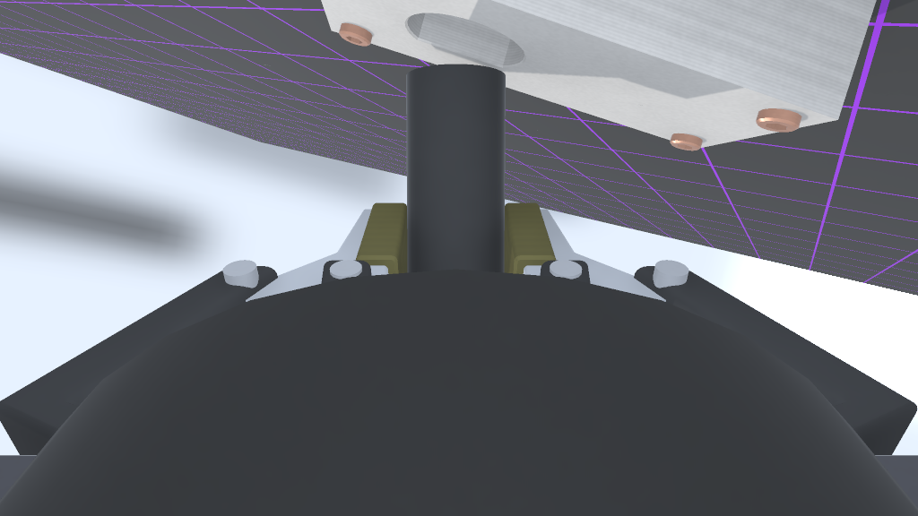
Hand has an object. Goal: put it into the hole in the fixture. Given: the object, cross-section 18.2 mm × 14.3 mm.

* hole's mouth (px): (465, 43)
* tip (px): (455, 77)
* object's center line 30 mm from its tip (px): (455, 241)
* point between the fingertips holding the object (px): (455, 240)
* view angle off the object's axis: 77°
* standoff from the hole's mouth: 4 mm
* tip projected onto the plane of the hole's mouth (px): (462, 53)
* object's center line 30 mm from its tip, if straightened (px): (411, 235)

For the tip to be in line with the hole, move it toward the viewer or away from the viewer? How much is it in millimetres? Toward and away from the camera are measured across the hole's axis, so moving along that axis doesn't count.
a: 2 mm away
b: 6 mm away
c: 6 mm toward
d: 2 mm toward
c

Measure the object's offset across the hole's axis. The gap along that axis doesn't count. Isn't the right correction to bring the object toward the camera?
Yes

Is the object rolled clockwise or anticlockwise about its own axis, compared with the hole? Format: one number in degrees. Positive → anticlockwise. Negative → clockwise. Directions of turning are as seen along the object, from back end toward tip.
7

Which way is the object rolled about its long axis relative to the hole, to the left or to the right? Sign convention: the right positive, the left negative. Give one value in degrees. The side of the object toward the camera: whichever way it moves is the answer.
-7
